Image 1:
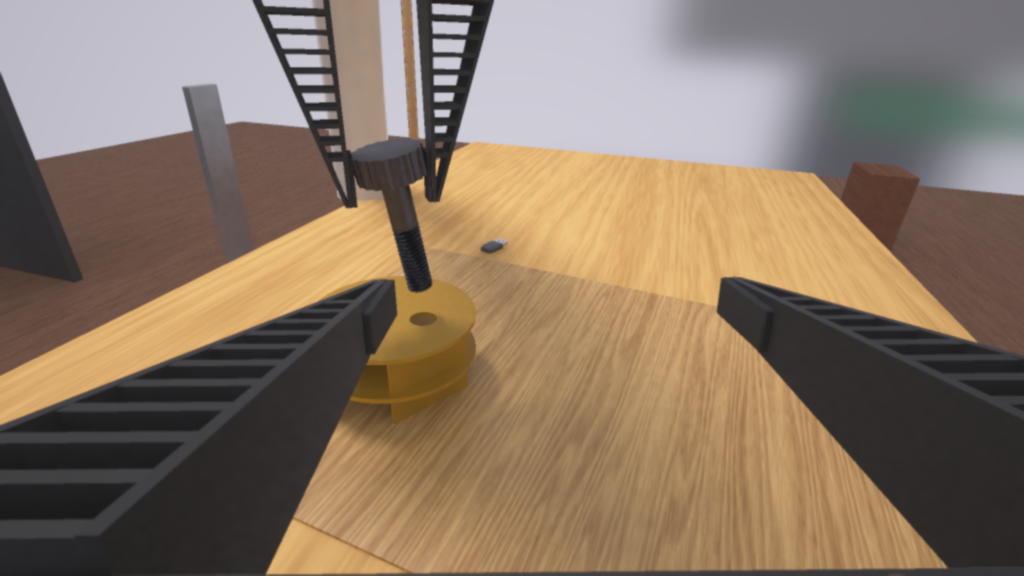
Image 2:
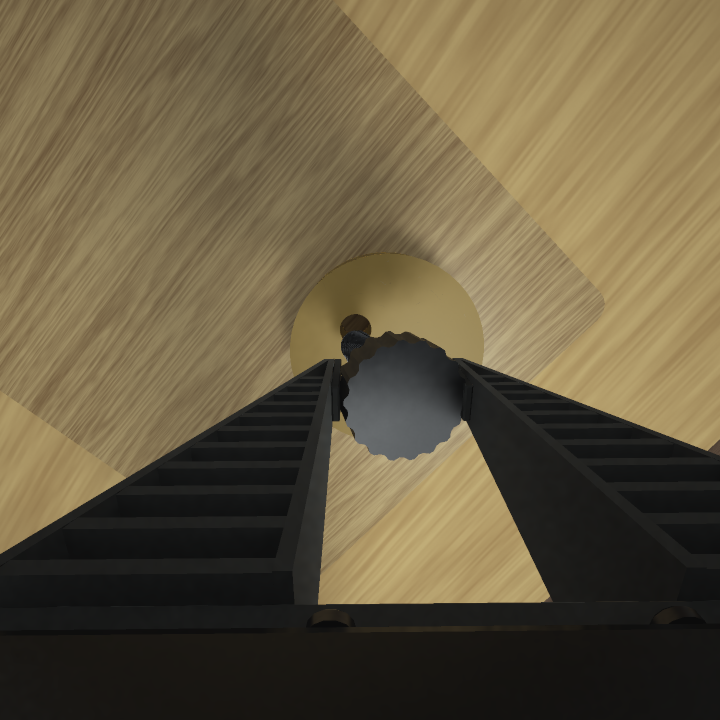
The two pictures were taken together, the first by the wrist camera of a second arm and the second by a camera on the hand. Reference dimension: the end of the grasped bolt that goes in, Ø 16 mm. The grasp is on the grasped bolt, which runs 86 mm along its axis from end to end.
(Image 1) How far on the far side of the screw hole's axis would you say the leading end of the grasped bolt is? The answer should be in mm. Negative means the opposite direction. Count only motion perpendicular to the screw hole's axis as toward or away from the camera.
3.3
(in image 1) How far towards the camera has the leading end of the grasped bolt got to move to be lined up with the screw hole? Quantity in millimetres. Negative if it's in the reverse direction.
3.3
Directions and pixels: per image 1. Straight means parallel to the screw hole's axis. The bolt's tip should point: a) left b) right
a
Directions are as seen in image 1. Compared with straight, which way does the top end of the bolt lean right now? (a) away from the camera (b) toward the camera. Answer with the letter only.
b
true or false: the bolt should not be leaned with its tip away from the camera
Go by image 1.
true
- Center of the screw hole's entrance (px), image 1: [423, 318]
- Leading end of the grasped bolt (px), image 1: [420, 286]
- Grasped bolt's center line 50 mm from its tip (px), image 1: [401, 211]
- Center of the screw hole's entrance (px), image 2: [355, 329]
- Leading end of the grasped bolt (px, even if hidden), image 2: [355, 345]
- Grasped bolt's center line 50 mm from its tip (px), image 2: [379, 371]
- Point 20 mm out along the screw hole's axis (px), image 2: [356, 338]
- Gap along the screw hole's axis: 21.3 mm
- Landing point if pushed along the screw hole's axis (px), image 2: [355, 335]
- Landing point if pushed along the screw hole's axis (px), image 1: [422, 316]
